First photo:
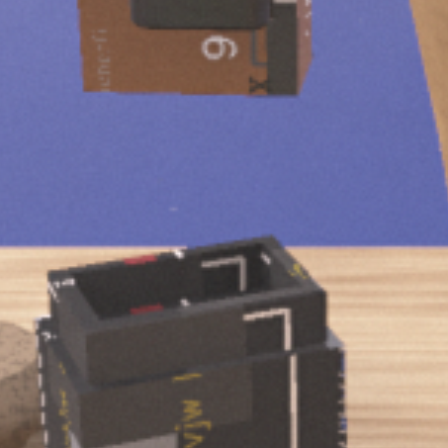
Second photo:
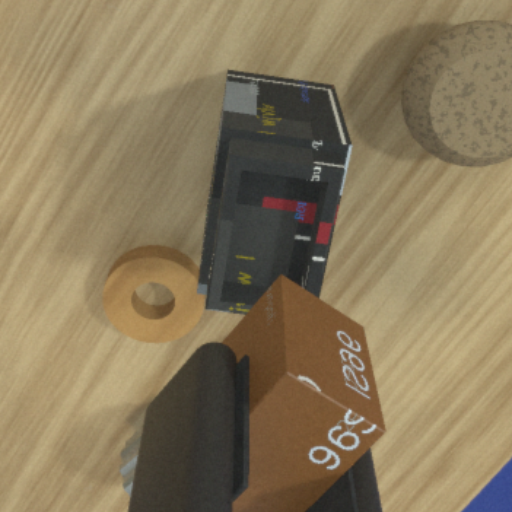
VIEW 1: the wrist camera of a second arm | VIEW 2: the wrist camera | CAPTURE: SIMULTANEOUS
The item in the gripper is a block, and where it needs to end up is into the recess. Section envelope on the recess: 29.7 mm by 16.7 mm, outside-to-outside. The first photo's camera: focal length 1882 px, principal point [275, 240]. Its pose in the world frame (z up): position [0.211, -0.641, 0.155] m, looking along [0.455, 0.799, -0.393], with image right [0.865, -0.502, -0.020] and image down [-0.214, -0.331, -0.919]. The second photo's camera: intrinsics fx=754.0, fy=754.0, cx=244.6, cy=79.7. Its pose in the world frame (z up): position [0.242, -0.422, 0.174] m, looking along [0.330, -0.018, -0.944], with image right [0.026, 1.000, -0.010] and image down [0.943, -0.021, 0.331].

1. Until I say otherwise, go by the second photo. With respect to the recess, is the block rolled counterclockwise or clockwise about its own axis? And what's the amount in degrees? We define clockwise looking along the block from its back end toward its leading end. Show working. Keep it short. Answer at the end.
Across its leading end, its midline runs from [225, 337] to [306, 386]
Matched to the recess, that would run from [216, 355] to [316, 368]
So it's rolled about 28° clockwise
Final answer: 28 degrees clockwise
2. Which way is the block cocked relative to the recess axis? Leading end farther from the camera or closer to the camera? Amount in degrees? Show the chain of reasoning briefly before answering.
If it were straight, the block would be seen about 40° from end-on
It's seen about 40° from end-on
Its back end leans 40 - 40 = 0°
Final answer: 0 degrees
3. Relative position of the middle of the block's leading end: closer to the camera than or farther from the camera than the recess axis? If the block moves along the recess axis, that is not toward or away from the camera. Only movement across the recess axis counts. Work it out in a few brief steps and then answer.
The second photo: leading end at [266, 362], recess at [272, 243]
The first photo: leading end at [200, 75], recess at [184, 279]
Let g be the gap along the axis, d the offset away from the second photo's camera, and s the offset to the right in the second photo
s ≈ -1.8 mm
In the second photo it looks 18.4 mm out along the axis: 0.52 g + 0.85 d + 0.01 s = 18.4
In the first photo it looks 27.8 mm out along the axis: 0.91 g + 0.19 d + 0.37 s = 27.8
Solving: g = 30.7 mm, d = 2.9 mm
Final answer: Farther
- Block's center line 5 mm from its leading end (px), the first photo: [198, 40]
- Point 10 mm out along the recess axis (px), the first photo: [181, 215]
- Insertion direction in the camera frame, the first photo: [0.02, 0.92, 0.39]
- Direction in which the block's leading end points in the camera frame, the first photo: [0.02, 0.92, 0.39]
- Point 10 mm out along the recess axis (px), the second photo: [273, 272]
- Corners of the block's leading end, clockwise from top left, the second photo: [281, 273], [363, 326], [253, 443], [173, 396]
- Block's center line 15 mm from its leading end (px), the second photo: [268, 434]
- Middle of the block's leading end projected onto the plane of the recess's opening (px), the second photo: [263, 256]
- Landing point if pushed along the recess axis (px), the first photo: [207, 279]
